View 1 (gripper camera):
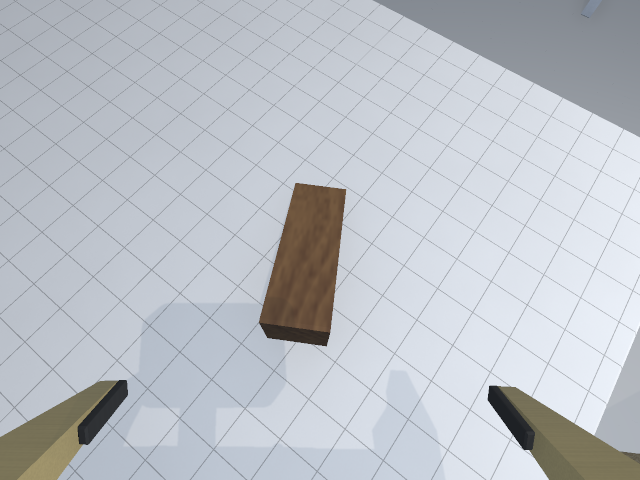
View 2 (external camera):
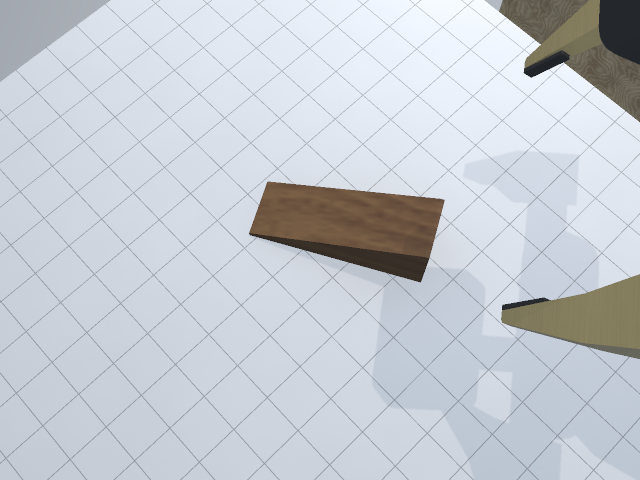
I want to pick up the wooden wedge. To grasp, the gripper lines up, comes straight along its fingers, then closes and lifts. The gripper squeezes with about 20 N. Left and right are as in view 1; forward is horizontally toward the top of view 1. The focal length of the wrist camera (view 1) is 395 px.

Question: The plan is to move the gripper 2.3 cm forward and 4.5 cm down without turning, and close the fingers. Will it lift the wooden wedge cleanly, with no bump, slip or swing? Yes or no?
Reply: No

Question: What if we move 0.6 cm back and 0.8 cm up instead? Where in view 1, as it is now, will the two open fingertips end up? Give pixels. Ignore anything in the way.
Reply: (110, 409) and (504, 414)

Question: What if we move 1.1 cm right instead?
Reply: (166, 387) and (524, 392)
